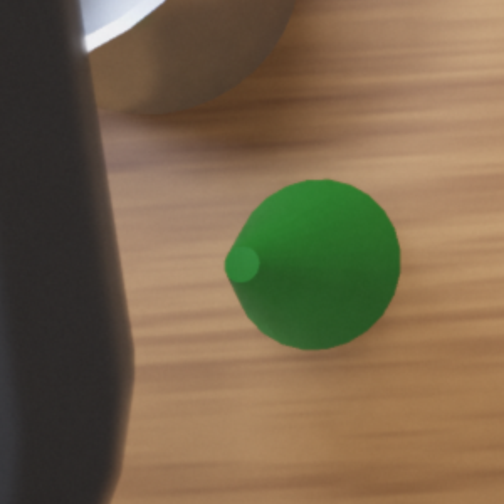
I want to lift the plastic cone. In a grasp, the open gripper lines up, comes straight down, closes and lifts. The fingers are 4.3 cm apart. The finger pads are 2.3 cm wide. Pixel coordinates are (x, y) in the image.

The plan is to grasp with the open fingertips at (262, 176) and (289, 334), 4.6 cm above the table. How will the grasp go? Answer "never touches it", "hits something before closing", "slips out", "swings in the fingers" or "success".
success
